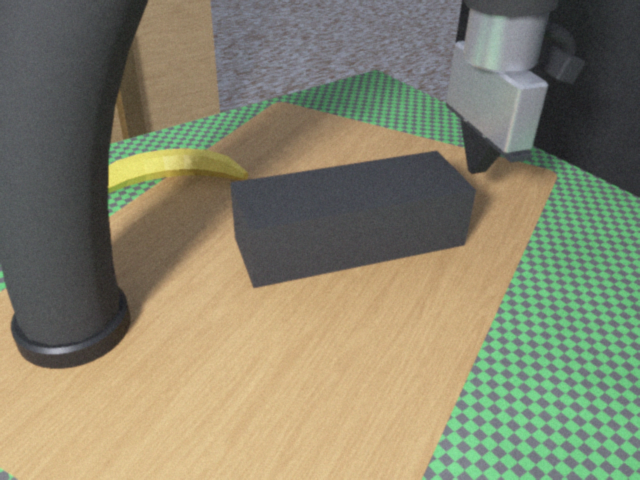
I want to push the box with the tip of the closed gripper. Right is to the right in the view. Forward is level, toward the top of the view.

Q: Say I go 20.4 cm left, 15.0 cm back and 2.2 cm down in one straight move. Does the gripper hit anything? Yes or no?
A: Yes
